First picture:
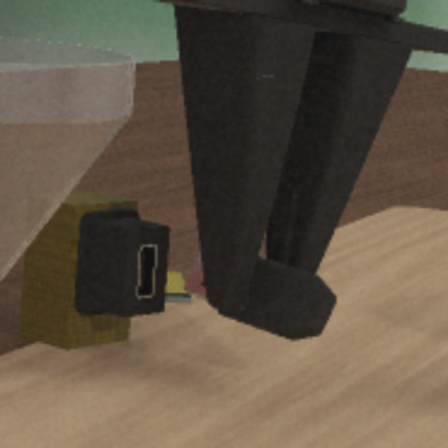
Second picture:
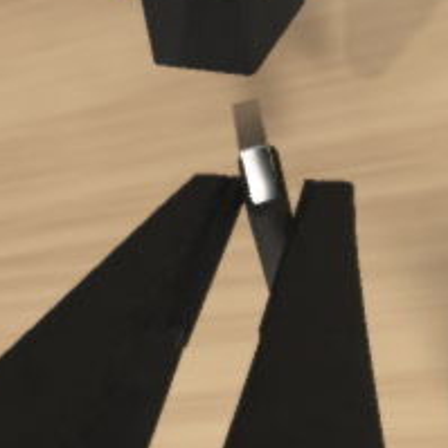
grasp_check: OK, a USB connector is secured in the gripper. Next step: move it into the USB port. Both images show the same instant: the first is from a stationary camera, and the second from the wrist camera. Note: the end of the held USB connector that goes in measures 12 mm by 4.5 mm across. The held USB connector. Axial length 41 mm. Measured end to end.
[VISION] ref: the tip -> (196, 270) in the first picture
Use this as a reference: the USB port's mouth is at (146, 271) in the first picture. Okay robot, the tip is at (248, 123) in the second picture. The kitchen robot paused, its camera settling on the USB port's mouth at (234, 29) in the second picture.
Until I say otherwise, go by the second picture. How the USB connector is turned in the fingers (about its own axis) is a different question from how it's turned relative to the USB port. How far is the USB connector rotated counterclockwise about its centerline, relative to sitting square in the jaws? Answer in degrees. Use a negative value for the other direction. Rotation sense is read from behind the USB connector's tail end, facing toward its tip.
-22

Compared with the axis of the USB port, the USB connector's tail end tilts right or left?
right

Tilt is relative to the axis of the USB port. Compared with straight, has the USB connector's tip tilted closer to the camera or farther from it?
Closer to the camera.

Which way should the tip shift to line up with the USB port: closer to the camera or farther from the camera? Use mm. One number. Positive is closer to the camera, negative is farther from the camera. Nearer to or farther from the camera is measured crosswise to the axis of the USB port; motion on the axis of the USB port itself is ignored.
-3.2

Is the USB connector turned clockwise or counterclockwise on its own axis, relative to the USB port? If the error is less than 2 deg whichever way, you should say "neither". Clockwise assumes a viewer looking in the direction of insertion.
clockwise
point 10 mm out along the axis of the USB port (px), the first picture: (175, 278)
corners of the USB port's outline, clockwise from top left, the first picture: (141, 247), (155, 245), (152, 295), (137, 297)
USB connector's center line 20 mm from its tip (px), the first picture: (258, 292)
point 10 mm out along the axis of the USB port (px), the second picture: (242, 82)
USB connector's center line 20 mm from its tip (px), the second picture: (269, 207)
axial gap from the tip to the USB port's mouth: 15.8 mm
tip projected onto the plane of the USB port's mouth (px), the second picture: (237, 39)
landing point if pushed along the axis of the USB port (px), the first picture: (151, 260)
